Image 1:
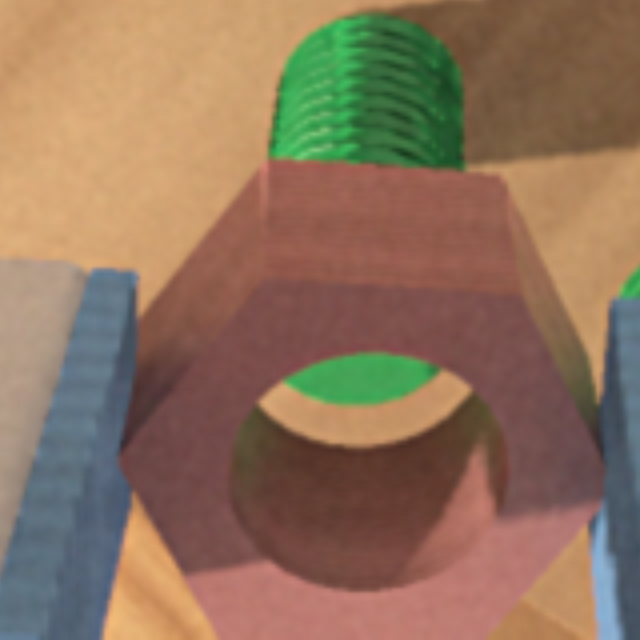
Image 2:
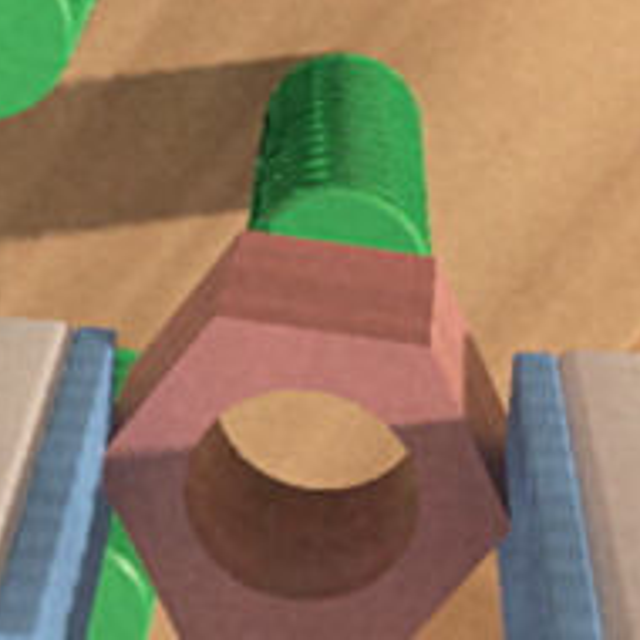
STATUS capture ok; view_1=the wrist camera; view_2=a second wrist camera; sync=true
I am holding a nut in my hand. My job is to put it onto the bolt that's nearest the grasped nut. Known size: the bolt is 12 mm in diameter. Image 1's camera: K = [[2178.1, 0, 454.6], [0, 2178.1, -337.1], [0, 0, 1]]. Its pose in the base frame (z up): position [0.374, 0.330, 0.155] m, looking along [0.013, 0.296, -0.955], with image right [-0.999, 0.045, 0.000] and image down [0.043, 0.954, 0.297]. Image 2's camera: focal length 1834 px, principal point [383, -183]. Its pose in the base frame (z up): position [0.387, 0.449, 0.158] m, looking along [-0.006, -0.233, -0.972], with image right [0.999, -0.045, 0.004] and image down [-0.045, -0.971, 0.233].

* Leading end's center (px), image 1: [362, 337]
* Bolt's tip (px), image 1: [354, 316]
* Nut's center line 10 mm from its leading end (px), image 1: [368, 472]
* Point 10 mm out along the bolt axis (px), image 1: [345, 438]
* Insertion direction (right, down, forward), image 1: [0.00, -0.30, 0.95]
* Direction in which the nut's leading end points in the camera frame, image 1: [-0.07, -0.30, 0.95]
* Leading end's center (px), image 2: [320, 392]
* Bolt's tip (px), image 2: [335, 278]
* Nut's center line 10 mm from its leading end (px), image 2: [301, 494]
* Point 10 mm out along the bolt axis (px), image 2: [332, 364]
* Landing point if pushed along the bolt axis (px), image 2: [323, 331]
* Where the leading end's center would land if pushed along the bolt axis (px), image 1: [368, 256]

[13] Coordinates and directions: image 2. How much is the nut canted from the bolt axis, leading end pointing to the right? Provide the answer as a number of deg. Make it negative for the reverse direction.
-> 4

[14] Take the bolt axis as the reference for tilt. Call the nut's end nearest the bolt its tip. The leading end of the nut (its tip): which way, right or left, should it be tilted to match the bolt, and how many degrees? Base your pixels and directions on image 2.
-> Left, 4°

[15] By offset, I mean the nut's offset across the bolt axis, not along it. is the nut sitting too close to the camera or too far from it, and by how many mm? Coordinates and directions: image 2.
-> too far from the camera, 3.6 mm

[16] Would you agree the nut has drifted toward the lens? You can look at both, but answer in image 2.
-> No
